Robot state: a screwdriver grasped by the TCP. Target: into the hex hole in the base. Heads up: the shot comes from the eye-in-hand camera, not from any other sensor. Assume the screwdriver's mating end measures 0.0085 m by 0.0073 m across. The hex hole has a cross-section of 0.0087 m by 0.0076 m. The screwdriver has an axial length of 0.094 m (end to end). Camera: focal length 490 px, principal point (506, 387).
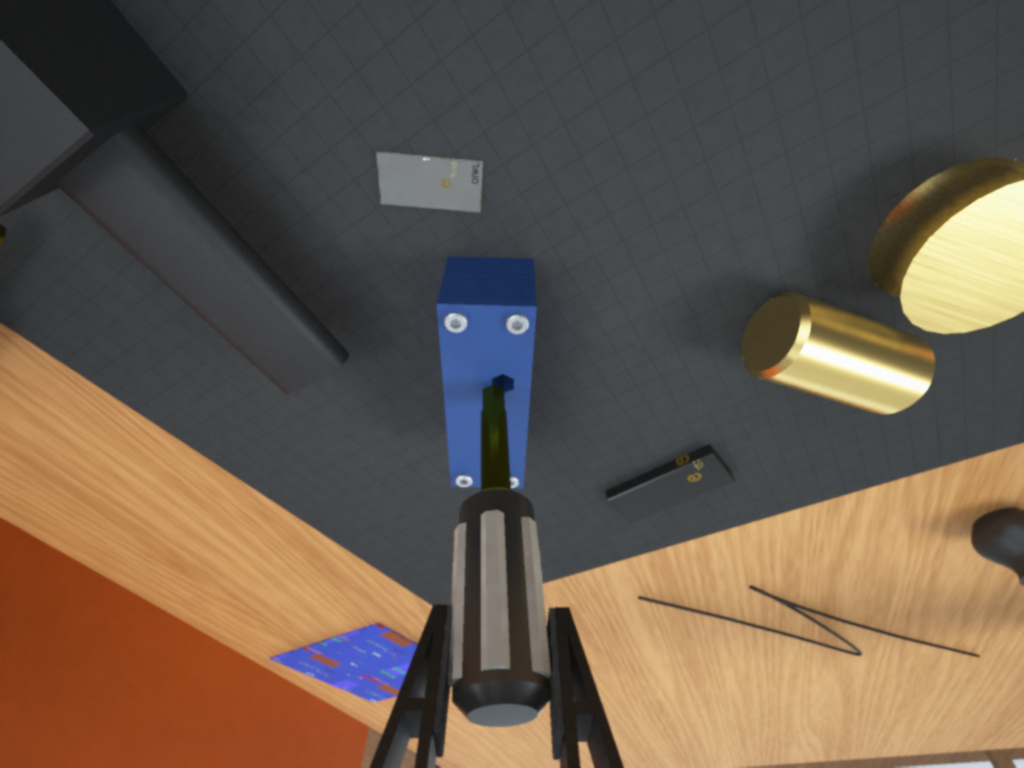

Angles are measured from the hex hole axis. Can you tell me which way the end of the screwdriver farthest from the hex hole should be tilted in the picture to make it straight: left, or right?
Left

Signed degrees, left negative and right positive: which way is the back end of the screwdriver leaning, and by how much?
+3°

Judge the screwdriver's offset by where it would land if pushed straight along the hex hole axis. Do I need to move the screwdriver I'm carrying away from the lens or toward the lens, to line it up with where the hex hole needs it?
I need to move it toward the lens.

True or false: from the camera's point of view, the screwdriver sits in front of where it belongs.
False

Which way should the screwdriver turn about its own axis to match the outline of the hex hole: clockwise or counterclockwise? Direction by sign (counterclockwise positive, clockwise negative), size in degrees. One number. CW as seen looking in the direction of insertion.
0
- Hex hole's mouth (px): (502, 383)
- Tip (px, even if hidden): (493, 392)
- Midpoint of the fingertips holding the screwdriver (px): (500, 620)
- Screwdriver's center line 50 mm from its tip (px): (496, 519)
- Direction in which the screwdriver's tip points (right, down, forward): [-0.04, -0.65, 0.76]

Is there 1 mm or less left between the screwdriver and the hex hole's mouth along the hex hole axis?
Yes
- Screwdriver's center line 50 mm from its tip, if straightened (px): (486, 518)
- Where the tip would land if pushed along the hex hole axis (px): (493, 392)
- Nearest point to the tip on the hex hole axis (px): (502, 384)
